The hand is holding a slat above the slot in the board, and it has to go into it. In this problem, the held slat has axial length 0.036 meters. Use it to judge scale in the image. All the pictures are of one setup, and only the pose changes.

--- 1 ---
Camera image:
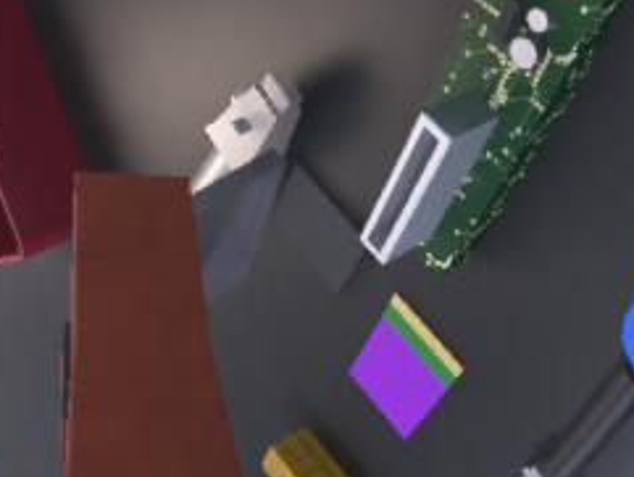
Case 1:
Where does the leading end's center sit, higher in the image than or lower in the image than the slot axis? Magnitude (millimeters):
7.5 mm higher
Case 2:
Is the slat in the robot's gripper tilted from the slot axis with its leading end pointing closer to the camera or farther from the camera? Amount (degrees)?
3 degrees farther
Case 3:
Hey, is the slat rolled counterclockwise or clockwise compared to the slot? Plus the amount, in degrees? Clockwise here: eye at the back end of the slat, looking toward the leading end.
0 degrees
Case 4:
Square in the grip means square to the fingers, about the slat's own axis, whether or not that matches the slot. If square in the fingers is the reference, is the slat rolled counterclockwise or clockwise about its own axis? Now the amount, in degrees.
0 degrees
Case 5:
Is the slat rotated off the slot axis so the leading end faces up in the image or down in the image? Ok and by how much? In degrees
6 degrees up
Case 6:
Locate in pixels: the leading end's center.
(258, 217)

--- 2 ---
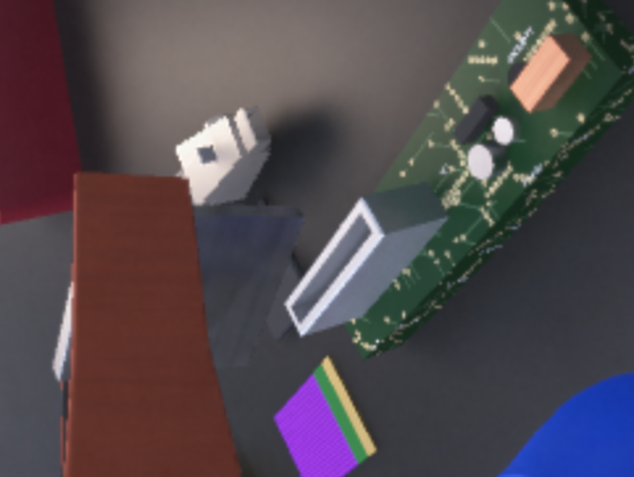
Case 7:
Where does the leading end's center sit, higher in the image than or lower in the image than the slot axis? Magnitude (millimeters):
0.2 mm lower
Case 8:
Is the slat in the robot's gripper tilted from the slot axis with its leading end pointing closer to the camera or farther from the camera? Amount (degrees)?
4 degrees farther
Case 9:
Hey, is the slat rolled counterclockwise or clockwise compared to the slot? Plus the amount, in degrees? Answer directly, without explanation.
22 degrees counterclockwise
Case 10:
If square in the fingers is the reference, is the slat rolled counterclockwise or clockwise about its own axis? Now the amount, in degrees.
17 degrees counterclockwise
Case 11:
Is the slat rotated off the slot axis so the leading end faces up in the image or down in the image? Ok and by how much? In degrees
11 degrees down
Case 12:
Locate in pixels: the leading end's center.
(272, 290)

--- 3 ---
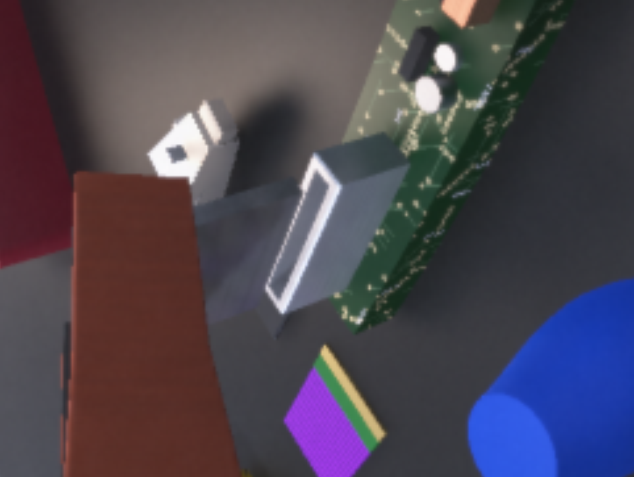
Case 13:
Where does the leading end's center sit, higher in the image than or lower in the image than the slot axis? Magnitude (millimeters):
0.2 mm higher
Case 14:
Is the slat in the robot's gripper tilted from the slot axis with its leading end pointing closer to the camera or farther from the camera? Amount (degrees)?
0 degrees
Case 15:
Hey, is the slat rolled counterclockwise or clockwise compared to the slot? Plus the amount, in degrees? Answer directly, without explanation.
0 degrees
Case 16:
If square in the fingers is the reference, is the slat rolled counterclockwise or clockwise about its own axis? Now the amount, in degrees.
0 degrees
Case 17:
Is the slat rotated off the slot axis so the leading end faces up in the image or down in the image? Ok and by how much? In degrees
0 degrees
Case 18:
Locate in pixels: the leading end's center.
(275, 246)

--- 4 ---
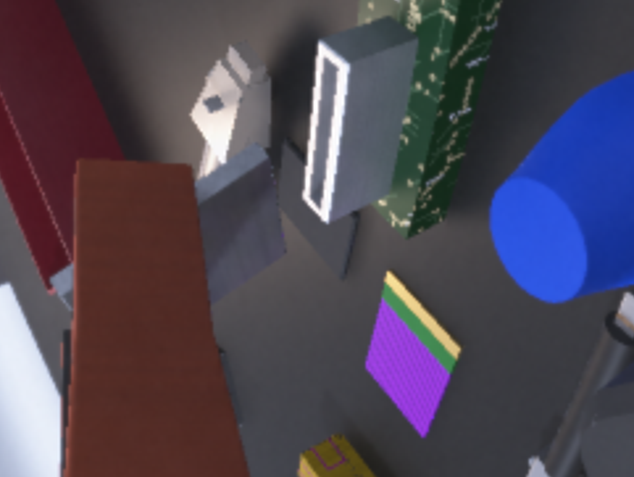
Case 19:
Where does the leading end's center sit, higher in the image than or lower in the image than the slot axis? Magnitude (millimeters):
6.7 mm lower
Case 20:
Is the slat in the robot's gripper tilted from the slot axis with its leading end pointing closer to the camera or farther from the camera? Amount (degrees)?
11 degrees closer
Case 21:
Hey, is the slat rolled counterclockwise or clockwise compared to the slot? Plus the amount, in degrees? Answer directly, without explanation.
8 degrees clockwise
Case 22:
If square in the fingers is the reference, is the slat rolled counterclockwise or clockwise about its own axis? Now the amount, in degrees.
1 degree counterclockwise
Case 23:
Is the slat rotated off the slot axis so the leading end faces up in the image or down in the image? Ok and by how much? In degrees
11 degrees up
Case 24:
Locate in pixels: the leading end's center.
(273, 202)

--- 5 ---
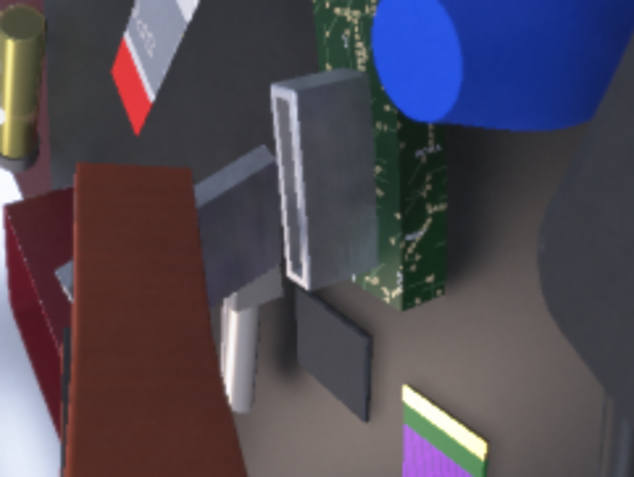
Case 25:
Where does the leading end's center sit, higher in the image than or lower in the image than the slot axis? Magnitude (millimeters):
2.1 mm lower
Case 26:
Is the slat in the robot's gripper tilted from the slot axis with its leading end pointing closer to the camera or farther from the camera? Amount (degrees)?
9 degrees closer
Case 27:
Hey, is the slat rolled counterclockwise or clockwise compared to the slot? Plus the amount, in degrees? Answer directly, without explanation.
32 degrees clockwise
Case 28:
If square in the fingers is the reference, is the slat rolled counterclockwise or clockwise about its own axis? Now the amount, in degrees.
1 degree counterclockwise
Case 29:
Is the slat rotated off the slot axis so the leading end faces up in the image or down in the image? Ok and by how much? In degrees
15 degrees up
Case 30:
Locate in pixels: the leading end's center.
(274, 208)
